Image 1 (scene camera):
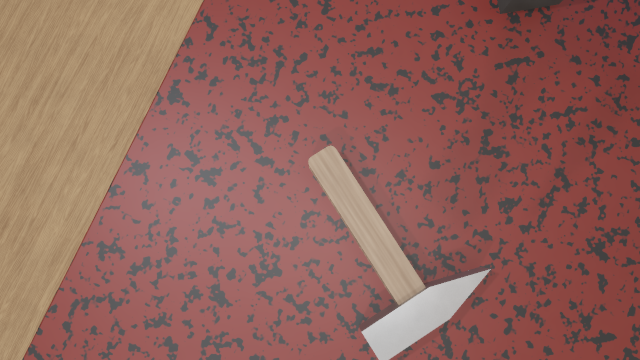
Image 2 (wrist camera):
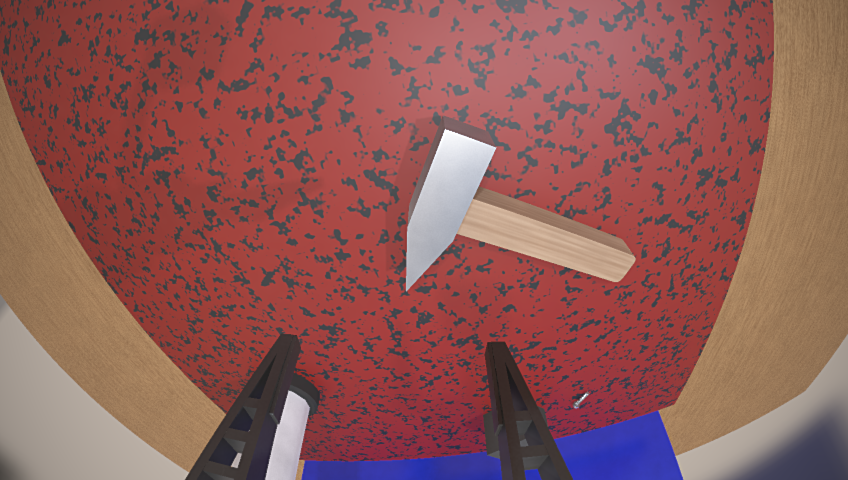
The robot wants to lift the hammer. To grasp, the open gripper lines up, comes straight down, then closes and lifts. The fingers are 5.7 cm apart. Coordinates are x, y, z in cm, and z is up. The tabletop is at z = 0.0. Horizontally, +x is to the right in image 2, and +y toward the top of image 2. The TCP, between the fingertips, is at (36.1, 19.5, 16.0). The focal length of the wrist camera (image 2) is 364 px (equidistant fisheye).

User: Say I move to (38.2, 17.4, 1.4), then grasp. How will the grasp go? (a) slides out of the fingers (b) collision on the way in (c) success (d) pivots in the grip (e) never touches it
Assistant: c

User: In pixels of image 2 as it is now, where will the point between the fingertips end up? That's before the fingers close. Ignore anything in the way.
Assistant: (442, 188)

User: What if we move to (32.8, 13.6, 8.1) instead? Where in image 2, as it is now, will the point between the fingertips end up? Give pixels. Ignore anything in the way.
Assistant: (351, 303)

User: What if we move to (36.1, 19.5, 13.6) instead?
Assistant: (395, 294)

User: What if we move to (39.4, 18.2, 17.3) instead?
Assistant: (502, 405)

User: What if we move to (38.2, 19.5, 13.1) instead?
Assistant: (457, 284)
